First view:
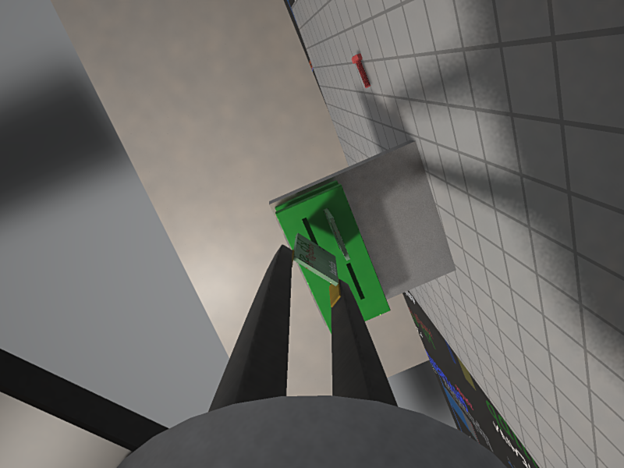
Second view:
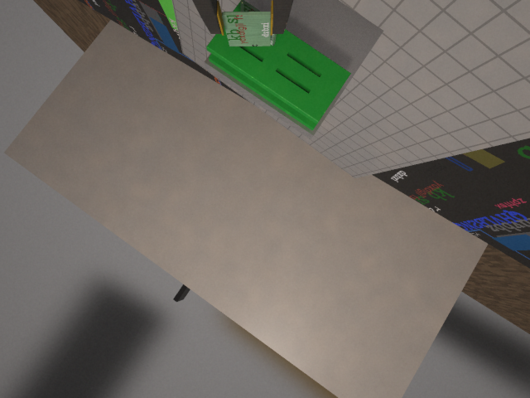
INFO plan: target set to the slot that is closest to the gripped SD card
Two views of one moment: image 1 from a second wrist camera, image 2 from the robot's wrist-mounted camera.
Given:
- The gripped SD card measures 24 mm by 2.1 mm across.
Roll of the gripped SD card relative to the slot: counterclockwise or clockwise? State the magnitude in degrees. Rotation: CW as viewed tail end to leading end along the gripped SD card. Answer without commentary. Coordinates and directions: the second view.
counterclockwise, 34°

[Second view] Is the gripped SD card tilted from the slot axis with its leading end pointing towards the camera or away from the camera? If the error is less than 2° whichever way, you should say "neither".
away
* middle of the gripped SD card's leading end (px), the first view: (315, 245)
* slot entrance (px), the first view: (312, 238)
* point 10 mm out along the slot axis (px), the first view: (314, 243)
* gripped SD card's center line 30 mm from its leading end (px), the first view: (315, 269)
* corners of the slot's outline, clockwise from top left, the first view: (301, 219), (306, 217), (323, 256), (318, 258)
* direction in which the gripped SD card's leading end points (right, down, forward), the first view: [0.01, -0.33, 0.94]
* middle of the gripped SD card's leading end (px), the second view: (249, 44)
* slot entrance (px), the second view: (246, 49)
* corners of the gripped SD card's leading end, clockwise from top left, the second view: (229, 43), (270, 42), (270, 46), (229, 46)
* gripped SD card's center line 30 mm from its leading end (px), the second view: (246, 15)
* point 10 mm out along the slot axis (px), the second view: (246, 39)
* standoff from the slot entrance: 7.1 mm
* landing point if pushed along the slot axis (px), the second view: (249, 51)
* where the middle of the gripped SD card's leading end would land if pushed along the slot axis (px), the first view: (314, 241)
